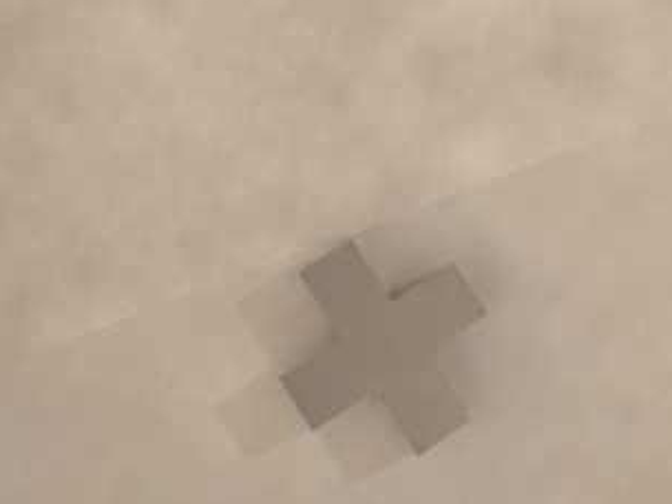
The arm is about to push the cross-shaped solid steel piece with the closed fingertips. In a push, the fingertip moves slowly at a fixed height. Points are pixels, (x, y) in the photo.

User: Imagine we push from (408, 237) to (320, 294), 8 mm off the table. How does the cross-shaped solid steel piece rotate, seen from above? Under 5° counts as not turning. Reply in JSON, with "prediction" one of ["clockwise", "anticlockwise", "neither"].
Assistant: {"prediction": "anticlockwise"}
